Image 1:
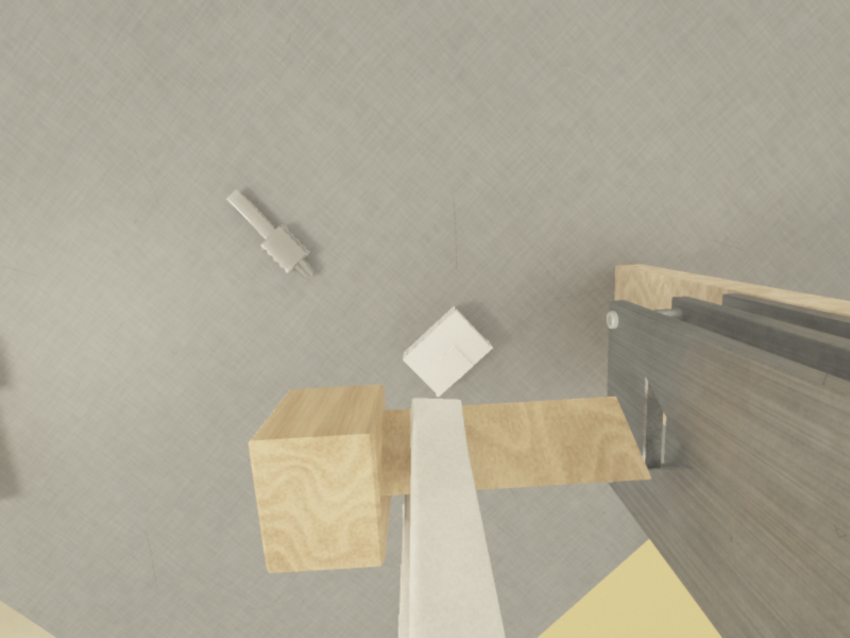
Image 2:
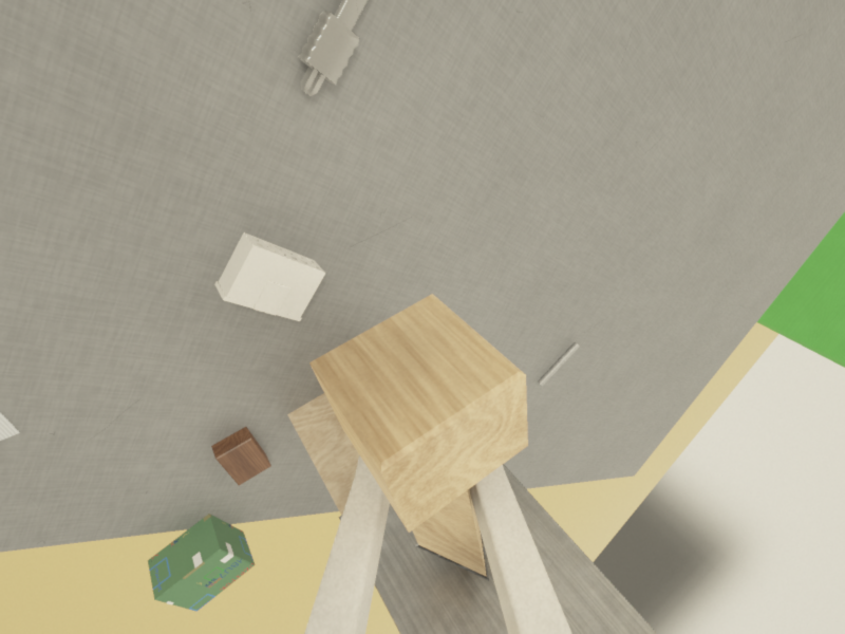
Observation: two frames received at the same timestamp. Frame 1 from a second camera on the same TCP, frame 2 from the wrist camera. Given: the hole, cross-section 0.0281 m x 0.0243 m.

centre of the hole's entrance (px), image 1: x=658, y=437
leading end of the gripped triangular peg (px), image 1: x=625, y=450
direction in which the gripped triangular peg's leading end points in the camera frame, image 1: [1.00, -0.06, 0.01]
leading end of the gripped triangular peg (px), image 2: x=460, y=539
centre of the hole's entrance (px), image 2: x=460, y=540
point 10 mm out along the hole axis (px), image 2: x=456, y=529
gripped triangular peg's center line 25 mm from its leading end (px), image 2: x=451, y=508
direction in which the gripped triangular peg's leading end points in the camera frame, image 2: [0.16, 0.71, 0.68]
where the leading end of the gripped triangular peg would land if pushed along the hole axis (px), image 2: x=463, y=551
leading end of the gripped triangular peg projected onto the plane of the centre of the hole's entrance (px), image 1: x=664, y=448

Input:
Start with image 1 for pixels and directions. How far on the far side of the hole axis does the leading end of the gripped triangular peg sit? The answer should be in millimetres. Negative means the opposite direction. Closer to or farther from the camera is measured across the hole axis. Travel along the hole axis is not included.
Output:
-2.8

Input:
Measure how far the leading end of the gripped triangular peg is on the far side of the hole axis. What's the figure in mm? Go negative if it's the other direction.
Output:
-2.8

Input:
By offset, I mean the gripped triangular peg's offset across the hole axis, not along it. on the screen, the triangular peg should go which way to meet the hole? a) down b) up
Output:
b

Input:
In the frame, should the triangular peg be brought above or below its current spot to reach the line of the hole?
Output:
Above

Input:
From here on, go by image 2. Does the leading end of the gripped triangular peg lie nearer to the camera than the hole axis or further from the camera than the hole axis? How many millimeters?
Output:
4.0 mm nearer

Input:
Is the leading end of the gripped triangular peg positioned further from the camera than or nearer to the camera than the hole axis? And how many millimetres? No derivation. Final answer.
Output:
4.0 mm nearer
